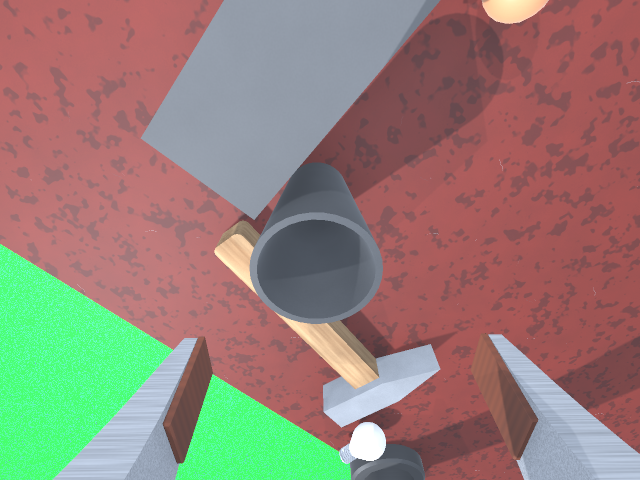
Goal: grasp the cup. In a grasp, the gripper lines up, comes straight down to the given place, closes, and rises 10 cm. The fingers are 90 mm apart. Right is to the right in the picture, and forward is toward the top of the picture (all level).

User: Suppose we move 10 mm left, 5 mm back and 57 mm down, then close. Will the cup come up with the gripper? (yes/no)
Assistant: yes

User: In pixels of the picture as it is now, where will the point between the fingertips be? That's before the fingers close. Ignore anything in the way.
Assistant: (313, 271)

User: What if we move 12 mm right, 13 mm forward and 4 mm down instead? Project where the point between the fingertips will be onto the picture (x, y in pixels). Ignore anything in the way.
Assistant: (377, 313)

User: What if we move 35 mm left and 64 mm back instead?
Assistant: (256, 461)

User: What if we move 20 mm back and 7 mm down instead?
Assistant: (339, 375)

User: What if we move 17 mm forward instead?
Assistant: (343, 314)

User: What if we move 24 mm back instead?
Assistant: (340, 399)

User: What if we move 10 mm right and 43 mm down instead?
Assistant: (358, 279)

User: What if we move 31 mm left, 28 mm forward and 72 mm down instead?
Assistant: (271, 197)

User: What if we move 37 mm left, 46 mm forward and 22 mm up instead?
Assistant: (185, 279)
